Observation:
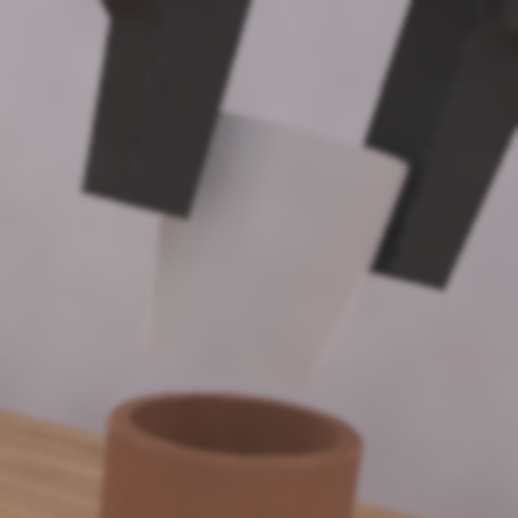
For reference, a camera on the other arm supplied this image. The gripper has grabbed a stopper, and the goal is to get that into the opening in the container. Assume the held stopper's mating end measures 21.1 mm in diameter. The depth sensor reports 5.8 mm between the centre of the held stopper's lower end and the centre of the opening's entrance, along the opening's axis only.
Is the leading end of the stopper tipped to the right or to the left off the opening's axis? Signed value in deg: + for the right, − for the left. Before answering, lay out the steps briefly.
Leading end at (224, 370)
20 mm back along its center line: (284, 174)
If it were straight, that would be at (247, 169)
The difference has a component of 36.7 px to the right
At about 10.4 px/mm, that's 36.7 / 10.4 = 3.5 mm
Its top leans asin(3.5 / 20) = 10° that way, so its leading end points to the left
Answer: -10

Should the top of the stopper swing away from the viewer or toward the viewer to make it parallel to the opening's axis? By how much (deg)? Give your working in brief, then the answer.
If it were straight, the stopper would be seen about 76° from end-on
It's seen about 86° from end-on
Its top leans 86 - 76 = 10° away from the viewer, so its leading end points toward the viewer
Answer: toward, 10°

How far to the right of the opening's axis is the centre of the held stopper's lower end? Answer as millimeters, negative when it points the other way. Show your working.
Leading end at (224, 370), opening at (234, 424)
Gap along the axis ≈ 5.8 mm
Pushed straight in, it lands at (217, 425)
Its miss has a component of 17.1 px to the left
Scale that way ≈ 9.83 px/mm
Offset = 17.1 / 9.83 = 1.7 mm
Answer: -1.7

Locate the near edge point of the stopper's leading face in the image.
(225, 377)

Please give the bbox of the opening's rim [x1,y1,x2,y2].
[130, 395, 341, 457]

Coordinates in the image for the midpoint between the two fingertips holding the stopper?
(261, 242)

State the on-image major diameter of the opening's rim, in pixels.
212 px

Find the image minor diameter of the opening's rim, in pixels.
58 px
